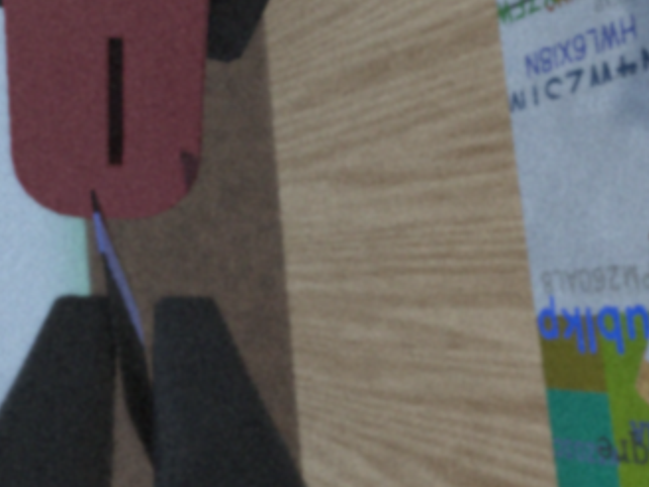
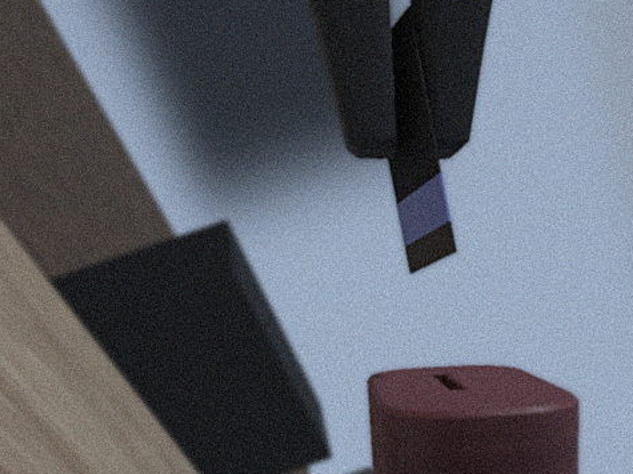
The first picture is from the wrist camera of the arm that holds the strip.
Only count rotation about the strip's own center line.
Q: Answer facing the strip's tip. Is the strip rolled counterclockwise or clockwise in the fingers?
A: Clockwise

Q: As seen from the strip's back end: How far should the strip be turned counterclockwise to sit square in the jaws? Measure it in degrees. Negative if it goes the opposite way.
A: -16.9

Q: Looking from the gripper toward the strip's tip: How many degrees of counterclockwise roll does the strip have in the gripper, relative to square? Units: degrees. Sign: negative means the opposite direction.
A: 16.9

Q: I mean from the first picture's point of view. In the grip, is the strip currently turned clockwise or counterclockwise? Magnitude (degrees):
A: 16.9° counterclockwise
